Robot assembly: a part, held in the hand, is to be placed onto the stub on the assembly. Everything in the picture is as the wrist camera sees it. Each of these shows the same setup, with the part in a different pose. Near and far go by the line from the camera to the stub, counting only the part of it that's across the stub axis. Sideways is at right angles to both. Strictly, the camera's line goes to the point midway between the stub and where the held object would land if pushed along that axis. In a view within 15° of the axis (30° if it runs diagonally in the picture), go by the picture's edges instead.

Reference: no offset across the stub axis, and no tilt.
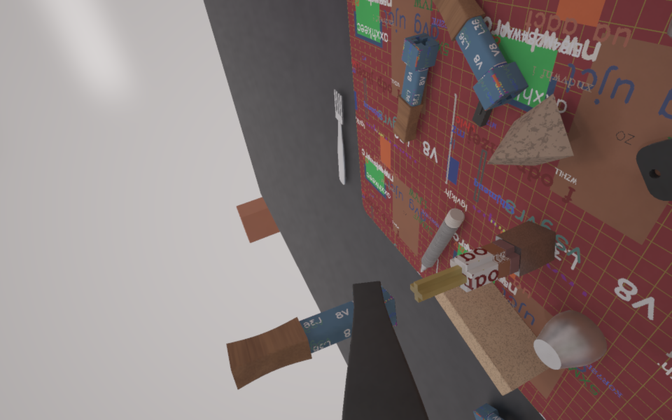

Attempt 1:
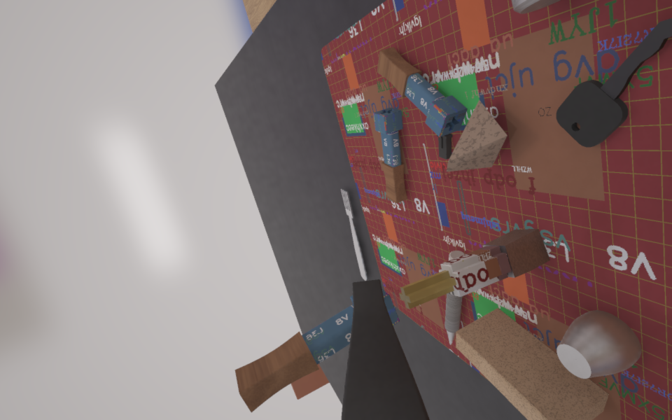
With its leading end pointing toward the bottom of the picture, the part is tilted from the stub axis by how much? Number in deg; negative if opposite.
-9

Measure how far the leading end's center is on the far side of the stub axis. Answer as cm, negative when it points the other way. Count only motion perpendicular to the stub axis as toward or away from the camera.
-0.1

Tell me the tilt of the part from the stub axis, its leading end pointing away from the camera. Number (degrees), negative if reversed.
-6

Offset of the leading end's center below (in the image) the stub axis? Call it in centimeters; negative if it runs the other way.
-0.2

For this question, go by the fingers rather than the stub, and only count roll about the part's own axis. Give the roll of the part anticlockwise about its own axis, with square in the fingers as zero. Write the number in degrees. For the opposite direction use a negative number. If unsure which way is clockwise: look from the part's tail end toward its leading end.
8
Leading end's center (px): (386, 301)
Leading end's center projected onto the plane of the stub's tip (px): (403, 294)
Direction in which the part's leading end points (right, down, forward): [0.86, -0.45, 0.25]

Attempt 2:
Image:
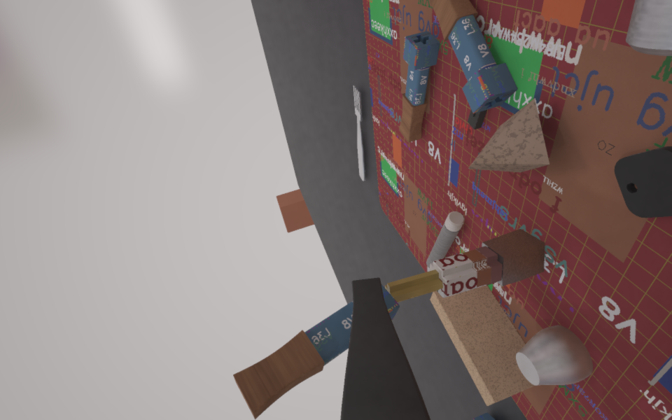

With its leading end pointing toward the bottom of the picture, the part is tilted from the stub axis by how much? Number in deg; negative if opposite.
-16

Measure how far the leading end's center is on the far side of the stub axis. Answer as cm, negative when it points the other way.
-0.3

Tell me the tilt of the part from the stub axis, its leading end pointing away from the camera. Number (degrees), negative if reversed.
13

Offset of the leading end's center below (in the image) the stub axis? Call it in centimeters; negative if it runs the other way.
0.2

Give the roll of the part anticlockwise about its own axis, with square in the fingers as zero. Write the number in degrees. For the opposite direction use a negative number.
-29
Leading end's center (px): (385, 300)
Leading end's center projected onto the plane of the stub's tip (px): (391, 298)
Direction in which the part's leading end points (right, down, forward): [0.80, -0.40, 0.45]

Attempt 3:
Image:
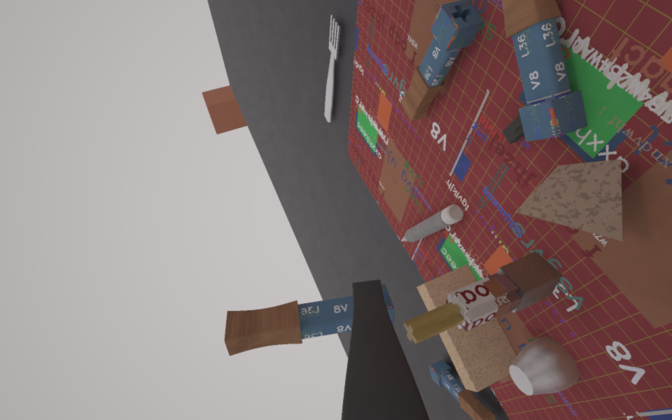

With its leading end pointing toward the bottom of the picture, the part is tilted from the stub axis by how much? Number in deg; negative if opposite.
12

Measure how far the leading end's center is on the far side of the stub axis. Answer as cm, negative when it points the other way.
0.0

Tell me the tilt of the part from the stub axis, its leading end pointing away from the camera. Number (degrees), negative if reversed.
-7

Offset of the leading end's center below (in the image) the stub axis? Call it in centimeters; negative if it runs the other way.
-1.5

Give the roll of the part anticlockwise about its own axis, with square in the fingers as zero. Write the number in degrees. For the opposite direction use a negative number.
-12
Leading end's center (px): (388, 306)
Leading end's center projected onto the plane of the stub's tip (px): (396, 303)
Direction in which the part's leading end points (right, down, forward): [0.99, -0.13, 0.11]

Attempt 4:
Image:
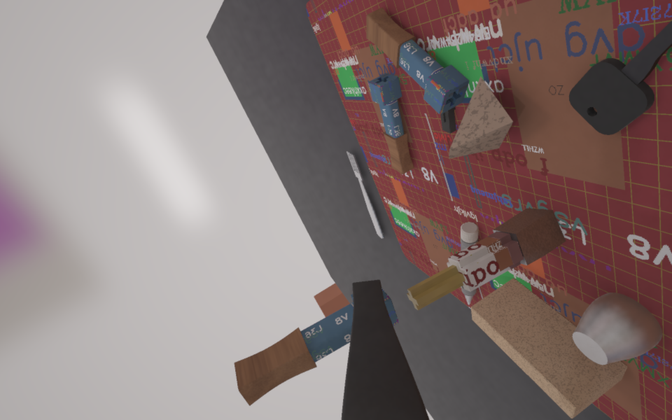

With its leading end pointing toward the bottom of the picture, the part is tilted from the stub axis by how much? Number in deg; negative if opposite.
-1

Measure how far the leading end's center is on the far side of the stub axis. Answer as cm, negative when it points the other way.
0.0

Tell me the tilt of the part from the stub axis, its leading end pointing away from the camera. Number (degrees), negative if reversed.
-1

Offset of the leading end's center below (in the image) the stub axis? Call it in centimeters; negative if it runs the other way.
-0.5

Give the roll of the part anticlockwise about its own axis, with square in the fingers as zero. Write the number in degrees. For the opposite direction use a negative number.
-1
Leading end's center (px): (387, 301)
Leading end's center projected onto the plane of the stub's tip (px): (407, 290)
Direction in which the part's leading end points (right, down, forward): [0.88, -0.44, 0.18]

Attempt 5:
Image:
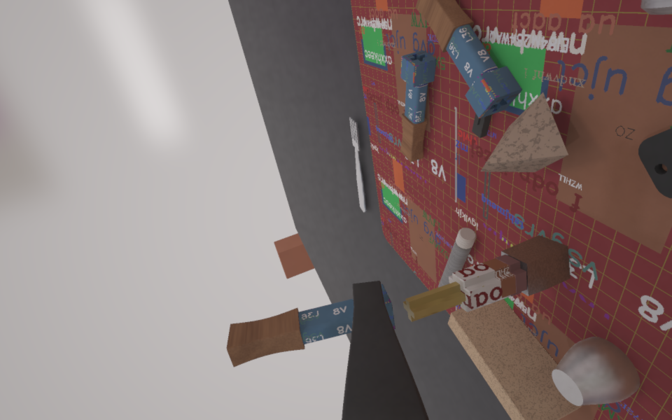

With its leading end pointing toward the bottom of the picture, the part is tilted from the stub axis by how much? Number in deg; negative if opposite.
5

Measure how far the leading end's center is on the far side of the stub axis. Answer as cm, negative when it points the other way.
0.7

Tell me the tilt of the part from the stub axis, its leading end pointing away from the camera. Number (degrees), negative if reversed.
-7

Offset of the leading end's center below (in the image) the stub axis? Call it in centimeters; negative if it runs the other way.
-0.5

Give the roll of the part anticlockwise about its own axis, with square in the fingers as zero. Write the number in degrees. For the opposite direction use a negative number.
0
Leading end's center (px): (388, 306)
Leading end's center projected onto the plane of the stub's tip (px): (400, 302)
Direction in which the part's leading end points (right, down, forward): [0.97, -0.22, 0.07]

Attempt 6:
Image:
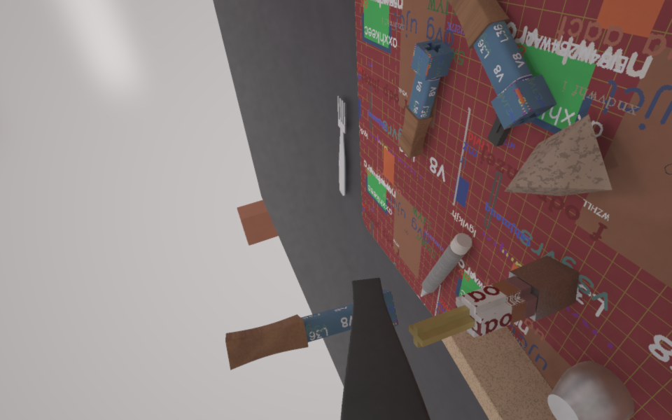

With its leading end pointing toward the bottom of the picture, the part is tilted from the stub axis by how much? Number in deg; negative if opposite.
3

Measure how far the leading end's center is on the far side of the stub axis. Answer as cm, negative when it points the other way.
1.8

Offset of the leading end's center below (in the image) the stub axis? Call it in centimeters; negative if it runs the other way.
-1.7

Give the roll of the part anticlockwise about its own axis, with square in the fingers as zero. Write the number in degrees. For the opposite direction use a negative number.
28
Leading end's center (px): (388, 306)
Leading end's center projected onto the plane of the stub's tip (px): (389, 305)
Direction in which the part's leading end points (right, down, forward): [0.94, -0.17, 0.29]

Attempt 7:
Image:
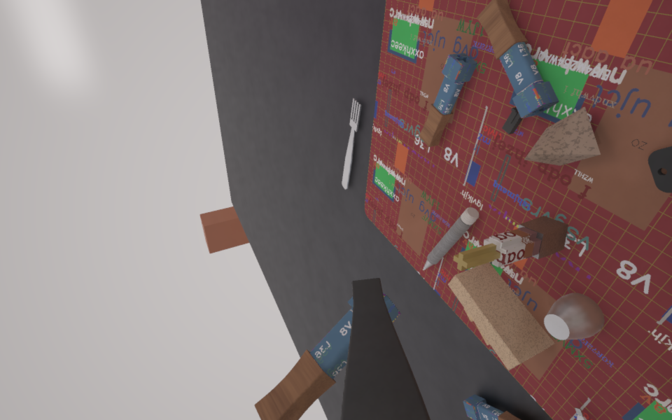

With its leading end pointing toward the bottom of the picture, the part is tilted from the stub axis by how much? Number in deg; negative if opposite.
-29

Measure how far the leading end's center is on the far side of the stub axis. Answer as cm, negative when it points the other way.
-1.1

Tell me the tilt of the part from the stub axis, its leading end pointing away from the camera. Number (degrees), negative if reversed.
-19

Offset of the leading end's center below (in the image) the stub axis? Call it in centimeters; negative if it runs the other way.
0.6

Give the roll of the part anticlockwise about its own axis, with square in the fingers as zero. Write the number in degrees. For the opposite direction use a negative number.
0
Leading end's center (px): (384, 297)
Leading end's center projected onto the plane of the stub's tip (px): (475, 268)
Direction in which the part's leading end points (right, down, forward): [0.70, -0.68, 0.21]
